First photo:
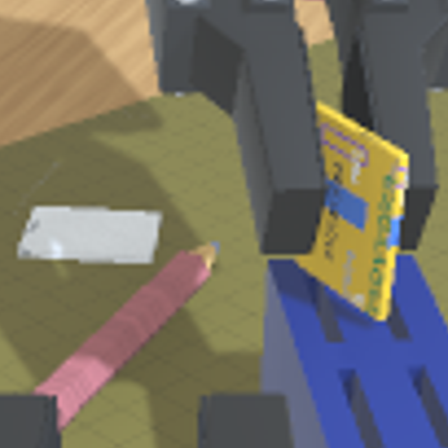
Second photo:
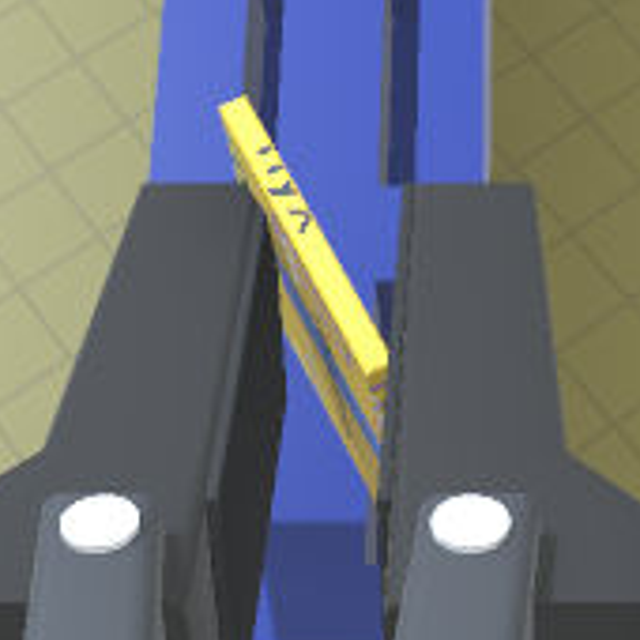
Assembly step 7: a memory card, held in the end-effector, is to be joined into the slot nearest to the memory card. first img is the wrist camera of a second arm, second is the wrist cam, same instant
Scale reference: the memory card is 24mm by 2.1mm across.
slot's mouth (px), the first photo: (323, 307)
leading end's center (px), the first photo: (340, 291)
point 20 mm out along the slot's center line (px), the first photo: (330, 208)
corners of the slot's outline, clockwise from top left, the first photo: (302, 275), (319, 274), (345, 342), (327, 342)
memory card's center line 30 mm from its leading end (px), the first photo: (358, 139)
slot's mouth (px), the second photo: (389, 418)
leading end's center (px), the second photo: (346, 421)
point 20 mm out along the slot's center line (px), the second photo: (375, 314)
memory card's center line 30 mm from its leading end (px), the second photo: (306, 244)
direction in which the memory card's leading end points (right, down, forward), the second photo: [0.02, 0.47, 0.88]
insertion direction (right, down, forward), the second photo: [0.00, 0.44, 0.90]
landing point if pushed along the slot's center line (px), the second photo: (349, 433)
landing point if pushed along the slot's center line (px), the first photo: (339, 303)
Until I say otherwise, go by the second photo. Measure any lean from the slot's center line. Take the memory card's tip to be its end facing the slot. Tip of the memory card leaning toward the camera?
Yes
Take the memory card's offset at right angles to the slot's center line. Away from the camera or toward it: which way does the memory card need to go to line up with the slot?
away
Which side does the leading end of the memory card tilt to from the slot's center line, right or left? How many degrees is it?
right, 1.0°
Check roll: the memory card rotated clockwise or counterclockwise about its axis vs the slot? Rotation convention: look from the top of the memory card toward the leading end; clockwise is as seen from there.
counterclockwise
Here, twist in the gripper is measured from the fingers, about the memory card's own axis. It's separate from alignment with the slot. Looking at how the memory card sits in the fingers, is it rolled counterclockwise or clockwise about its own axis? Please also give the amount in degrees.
counterclockwise, 27.9°
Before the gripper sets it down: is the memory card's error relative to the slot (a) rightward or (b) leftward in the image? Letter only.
b
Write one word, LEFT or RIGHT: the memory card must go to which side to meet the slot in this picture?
RIGHT
